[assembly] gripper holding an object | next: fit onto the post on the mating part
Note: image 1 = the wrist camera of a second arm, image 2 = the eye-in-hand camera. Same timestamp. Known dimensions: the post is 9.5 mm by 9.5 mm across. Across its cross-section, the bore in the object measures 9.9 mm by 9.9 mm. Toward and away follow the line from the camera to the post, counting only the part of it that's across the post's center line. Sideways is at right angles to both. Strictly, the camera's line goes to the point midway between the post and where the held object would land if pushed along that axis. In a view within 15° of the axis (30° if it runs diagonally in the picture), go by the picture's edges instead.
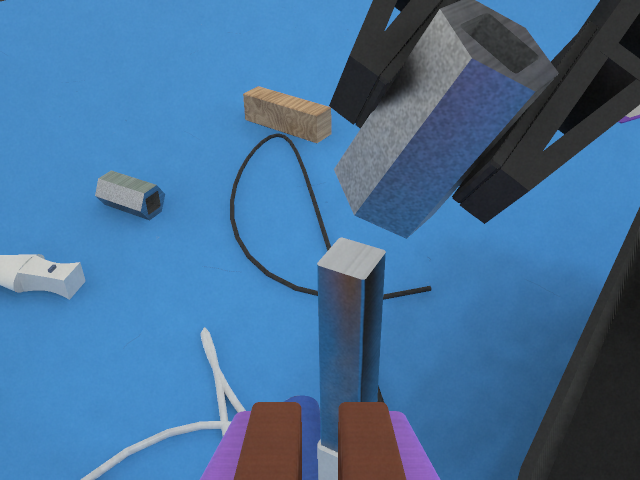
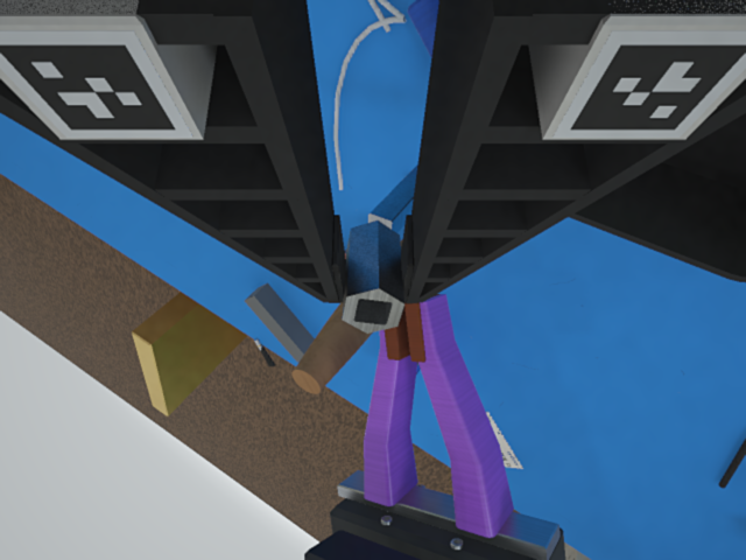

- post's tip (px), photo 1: (351, 257)
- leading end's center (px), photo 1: (383, 193)
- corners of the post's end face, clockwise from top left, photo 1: (340, 236), (387, 250), (364, 280), (315, 264)
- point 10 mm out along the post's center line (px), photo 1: (352, 210)
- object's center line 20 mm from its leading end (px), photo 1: (449, 107)
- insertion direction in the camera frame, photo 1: [0.01, 0.81, 0.59]
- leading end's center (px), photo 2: (372, 242)
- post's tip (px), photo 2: (379, 228)
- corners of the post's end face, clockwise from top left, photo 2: (368, 213), (392, 221), (390, 242), (367, 234)
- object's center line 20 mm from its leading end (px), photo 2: (372, 282)
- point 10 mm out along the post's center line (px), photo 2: (366, 242)
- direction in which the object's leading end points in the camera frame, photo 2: [0.00, -0.68, 0.73]
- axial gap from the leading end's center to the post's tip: 12.5 mm
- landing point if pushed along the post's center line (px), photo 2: (389, 223)
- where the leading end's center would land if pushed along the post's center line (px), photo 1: (380, 252)
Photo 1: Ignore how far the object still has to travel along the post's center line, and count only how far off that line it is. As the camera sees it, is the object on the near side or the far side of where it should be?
the far side
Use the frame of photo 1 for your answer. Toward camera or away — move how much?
1.8 mm toward the camera.
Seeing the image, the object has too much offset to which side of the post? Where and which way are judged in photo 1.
The right
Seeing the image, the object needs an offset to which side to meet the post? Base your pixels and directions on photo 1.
The left
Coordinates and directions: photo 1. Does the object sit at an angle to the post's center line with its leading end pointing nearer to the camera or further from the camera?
further
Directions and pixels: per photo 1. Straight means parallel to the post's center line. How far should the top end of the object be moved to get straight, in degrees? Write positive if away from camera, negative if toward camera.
+12°
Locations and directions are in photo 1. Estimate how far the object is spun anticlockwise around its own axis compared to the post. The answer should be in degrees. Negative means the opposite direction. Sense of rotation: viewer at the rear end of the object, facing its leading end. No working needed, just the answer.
-8
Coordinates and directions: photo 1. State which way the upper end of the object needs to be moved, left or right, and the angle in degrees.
Left, 27 degrees
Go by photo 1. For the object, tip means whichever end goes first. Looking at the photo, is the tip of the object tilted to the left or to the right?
To the left.
